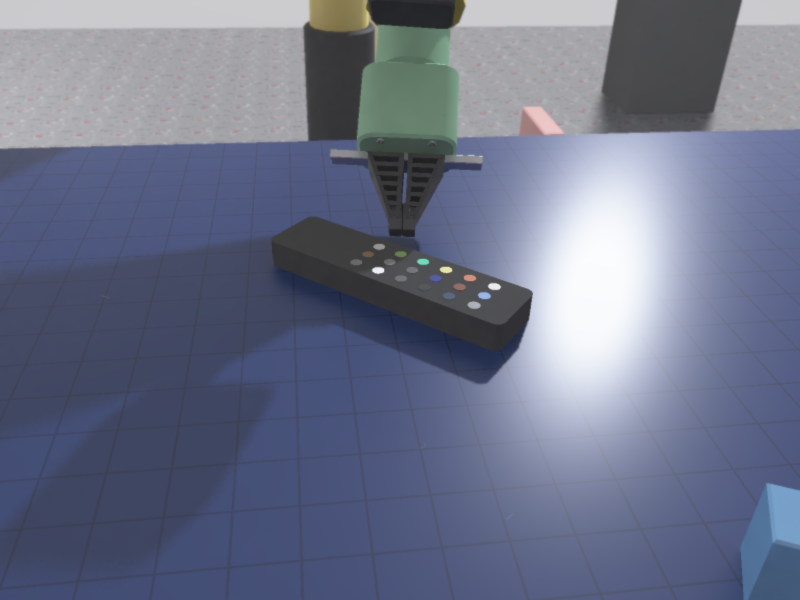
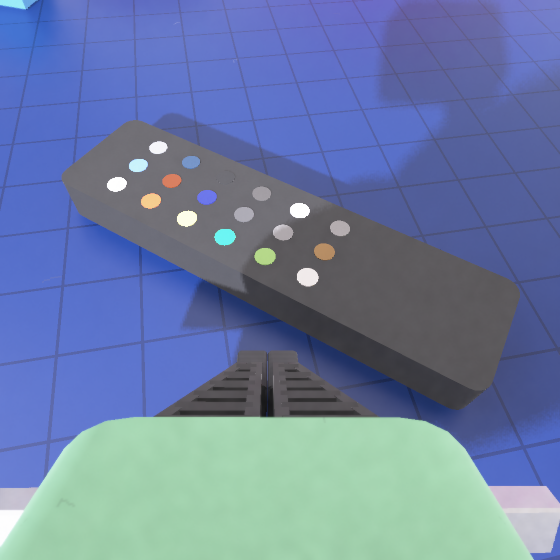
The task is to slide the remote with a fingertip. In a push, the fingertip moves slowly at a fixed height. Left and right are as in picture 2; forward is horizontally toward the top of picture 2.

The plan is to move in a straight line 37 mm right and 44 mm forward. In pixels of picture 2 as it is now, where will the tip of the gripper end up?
(373, 250)

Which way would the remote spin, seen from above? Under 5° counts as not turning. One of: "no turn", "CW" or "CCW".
CCW
